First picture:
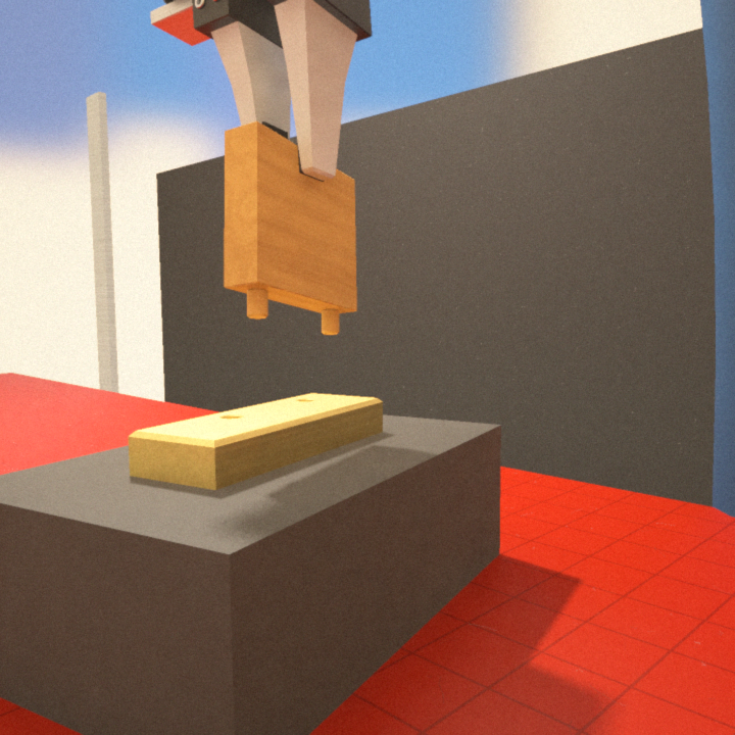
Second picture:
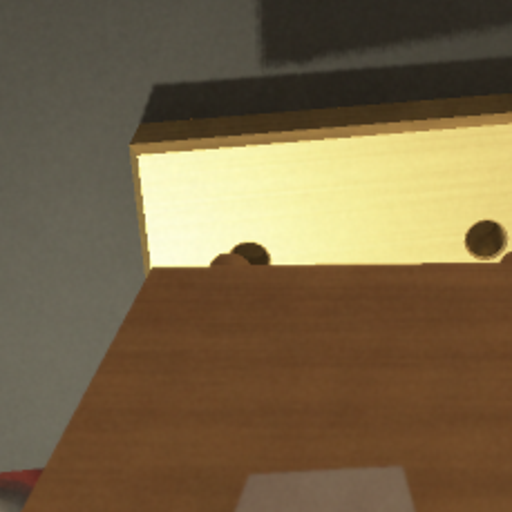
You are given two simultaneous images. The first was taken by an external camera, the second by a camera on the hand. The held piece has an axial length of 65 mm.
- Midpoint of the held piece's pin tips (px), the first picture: [296, 326]
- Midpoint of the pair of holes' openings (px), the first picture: [271, 407]
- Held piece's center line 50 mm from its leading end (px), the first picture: [295, 195]
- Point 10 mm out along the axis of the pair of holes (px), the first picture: [271, 381]
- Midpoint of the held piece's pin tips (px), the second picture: [374, 268]
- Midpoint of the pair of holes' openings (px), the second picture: [368, 250]
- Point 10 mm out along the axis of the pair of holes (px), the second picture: [372, 274]
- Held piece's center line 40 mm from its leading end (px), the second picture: [347, 455]
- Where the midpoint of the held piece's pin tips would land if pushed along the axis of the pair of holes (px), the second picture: [360, 194]
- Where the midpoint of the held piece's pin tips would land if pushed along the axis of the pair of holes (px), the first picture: [298, 409]
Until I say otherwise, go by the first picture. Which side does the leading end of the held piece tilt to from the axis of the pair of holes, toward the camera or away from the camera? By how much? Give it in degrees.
Toward, 11°
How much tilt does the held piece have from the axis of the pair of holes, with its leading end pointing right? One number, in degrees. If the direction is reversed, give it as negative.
-1
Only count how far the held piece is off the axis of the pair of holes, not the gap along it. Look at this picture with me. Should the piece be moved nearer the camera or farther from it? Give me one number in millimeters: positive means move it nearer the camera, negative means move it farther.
-6.4 mm
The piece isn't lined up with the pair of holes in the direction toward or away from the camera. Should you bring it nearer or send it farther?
Farther
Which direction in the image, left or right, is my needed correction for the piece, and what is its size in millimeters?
Left, 9.9 mm
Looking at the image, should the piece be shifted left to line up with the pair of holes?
Yes
